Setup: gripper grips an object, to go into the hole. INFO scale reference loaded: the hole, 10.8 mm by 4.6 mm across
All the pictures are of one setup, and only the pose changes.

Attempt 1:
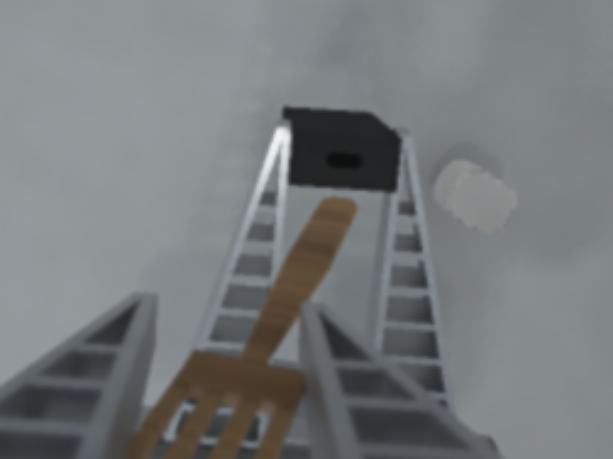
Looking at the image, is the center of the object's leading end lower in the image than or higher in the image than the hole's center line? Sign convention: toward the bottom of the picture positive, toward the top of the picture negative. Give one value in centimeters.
0.48

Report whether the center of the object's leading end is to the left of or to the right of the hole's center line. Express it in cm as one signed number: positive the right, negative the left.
-0.42

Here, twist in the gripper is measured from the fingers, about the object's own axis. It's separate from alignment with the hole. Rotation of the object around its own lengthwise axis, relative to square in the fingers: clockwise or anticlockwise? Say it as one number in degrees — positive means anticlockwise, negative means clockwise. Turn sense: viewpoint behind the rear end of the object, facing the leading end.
1
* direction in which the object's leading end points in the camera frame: [0.34, -0.24, 0.91]

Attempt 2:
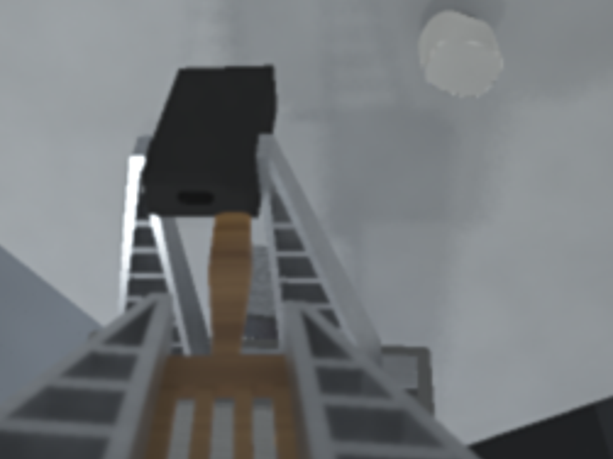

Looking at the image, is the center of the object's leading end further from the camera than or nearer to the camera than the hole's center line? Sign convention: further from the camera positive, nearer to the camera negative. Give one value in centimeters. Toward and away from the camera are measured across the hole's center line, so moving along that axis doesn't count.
-0.42

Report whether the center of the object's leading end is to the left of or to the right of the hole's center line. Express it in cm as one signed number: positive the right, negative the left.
1.08

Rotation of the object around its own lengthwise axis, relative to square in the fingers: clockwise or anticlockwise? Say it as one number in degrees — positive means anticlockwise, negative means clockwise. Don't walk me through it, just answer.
5
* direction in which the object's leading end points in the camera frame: [0.07, -0.17, 0.98]

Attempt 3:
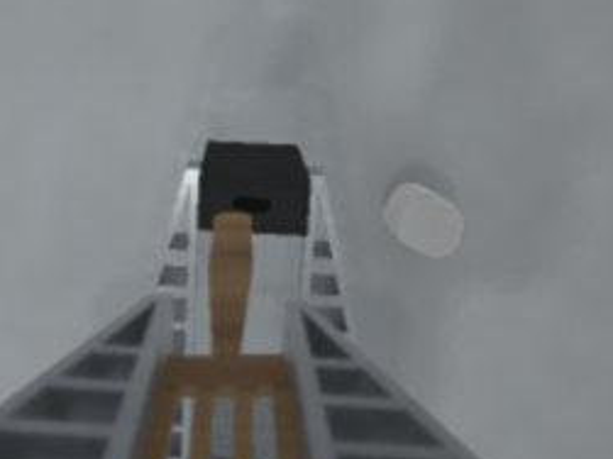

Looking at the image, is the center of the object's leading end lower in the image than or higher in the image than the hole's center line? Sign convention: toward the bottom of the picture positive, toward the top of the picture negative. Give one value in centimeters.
-0.06

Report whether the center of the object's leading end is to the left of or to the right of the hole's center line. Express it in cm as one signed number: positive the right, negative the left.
-0.51

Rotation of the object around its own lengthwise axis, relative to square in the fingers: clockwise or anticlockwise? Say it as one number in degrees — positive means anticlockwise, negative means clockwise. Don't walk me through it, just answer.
4
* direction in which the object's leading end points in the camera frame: [0.07, -0.17, 0.98]

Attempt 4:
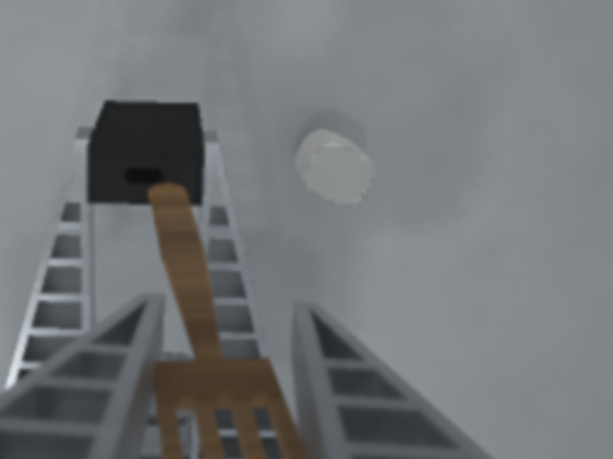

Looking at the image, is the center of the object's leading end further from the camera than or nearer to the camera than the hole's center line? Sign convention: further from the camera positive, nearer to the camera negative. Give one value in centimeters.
0.05

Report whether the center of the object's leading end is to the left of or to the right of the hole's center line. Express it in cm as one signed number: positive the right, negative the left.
0.62

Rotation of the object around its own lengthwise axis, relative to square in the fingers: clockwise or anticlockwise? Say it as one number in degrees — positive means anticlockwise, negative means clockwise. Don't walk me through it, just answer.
0
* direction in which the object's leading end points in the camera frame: [-0.11, -0.27, 0.95]

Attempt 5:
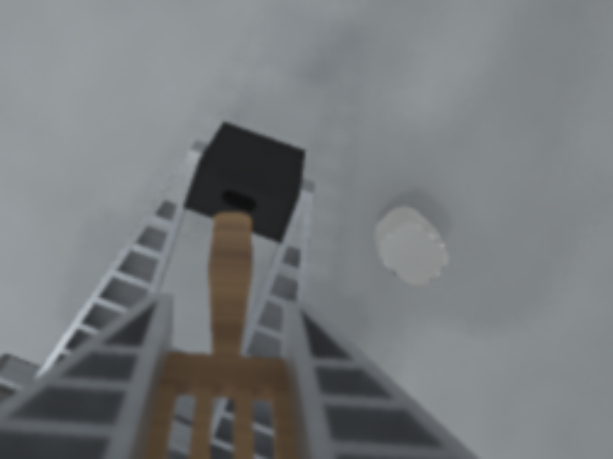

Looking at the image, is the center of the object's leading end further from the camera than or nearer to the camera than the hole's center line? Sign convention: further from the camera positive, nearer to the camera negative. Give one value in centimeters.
-0.43

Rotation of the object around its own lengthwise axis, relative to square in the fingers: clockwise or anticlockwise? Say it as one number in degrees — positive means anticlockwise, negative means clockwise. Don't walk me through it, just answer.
0
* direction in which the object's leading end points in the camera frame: [0.07, -0.17, 0.98]

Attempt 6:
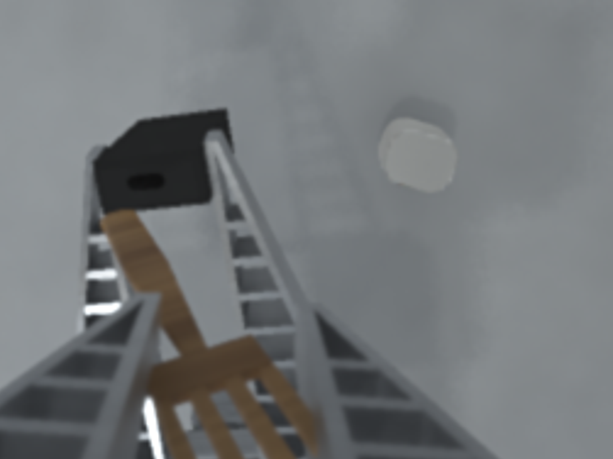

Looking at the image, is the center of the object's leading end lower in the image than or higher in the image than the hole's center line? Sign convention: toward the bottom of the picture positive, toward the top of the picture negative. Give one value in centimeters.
0.39

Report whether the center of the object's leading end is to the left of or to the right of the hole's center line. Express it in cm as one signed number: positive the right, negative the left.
-0.38

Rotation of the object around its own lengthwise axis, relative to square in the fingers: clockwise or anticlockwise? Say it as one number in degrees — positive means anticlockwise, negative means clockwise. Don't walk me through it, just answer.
14
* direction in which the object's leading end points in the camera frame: [-0.24, -0.17, 0.96]

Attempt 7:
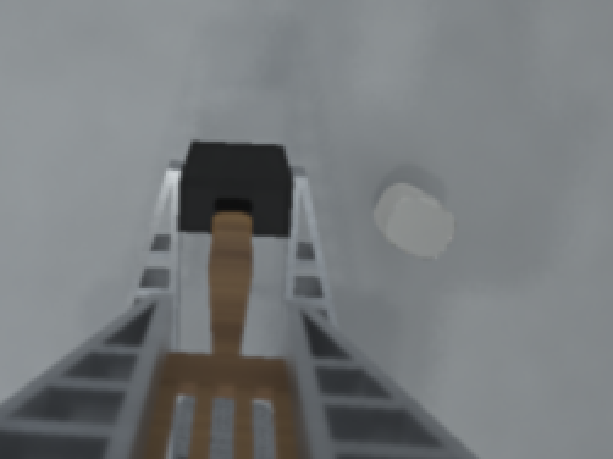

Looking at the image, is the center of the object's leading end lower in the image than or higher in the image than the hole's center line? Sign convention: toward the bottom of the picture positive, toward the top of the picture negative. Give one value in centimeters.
0.00

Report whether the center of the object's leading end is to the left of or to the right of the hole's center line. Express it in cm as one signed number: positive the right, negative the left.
0.00

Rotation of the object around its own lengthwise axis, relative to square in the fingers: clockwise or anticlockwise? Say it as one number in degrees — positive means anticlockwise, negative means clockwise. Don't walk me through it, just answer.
0
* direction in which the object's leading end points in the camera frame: [0.07, -0.17, 0.98]

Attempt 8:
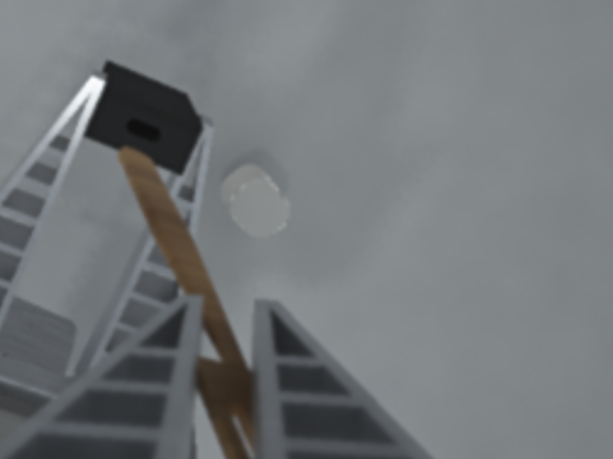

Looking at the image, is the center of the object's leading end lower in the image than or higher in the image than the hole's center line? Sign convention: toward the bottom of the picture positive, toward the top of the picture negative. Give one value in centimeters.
-0.11

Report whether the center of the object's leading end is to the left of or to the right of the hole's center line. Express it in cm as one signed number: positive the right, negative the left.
-0.40

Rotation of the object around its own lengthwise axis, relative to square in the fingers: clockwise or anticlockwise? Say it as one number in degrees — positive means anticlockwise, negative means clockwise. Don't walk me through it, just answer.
-28
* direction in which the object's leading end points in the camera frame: [-0.27, -0.40, 0.88]
